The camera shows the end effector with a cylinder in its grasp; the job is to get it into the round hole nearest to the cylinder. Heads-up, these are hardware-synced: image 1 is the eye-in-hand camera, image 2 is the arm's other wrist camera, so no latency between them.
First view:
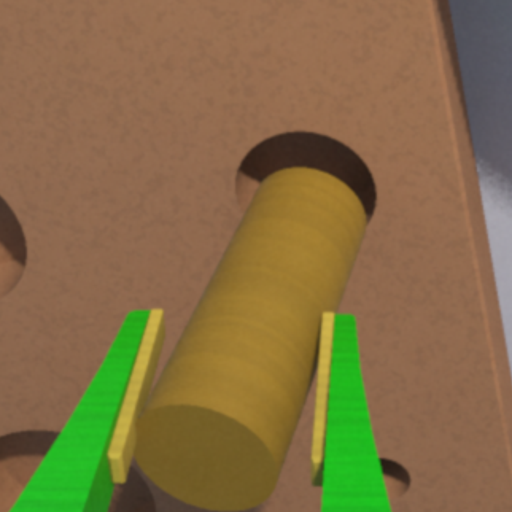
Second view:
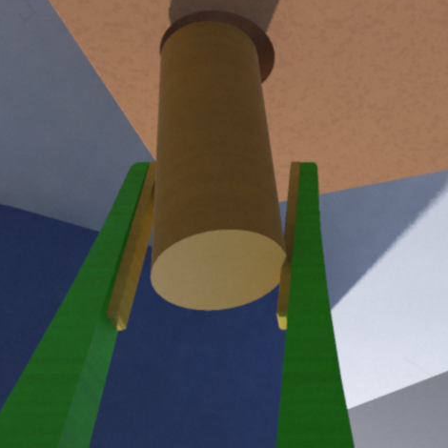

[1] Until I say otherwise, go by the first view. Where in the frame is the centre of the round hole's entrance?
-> [305, 193]

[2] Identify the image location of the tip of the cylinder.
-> [309, 216]

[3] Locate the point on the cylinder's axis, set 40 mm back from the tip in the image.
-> [215, 431]

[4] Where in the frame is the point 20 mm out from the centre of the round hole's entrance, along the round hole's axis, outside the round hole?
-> [283, 279]

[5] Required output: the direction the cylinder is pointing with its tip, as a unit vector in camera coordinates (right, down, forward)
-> [0.21, -0.53, 0.82]

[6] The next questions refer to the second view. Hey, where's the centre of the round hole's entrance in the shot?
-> [218, 56]

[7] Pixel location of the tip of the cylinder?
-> [209, 60]

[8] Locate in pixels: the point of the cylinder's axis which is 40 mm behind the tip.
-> [219, 245]

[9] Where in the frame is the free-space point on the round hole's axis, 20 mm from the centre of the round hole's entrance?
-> [207, 137]

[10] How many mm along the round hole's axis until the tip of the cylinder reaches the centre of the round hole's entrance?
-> 3.2 mm

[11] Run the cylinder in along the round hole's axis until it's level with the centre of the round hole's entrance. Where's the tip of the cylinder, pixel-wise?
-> [211, 48]

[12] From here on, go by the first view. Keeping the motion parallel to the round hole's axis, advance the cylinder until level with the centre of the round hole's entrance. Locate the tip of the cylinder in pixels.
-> [312, 203]

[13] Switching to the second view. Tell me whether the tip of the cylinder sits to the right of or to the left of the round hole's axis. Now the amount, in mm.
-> left, 1.3 mm

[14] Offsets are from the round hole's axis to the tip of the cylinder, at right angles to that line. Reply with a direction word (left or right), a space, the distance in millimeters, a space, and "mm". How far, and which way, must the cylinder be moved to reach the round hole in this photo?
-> right 1.3 mm

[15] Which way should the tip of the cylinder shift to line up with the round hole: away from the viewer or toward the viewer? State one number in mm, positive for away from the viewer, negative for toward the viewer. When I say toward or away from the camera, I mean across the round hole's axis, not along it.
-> 1.5

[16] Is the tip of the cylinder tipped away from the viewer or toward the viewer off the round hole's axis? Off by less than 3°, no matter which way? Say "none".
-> away

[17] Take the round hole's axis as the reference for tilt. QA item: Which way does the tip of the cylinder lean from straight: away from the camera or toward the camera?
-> The tip leans 4.5° away from the camera.
